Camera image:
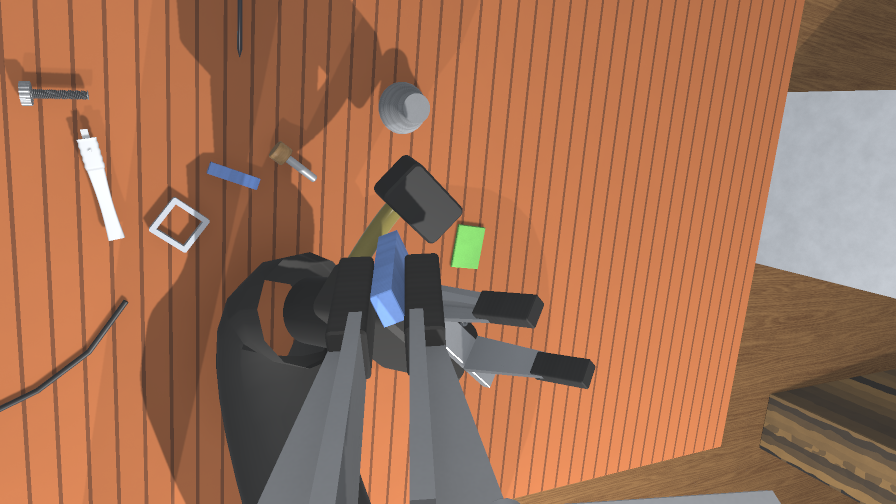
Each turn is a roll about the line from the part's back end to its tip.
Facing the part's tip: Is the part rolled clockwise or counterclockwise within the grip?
clockwise
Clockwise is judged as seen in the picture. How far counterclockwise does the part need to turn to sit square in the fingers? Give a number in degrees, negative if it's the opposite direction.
-19.9
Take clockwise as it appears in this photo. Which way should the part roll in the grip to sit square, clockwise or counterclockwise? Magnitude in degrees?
clockwise, 19.9°
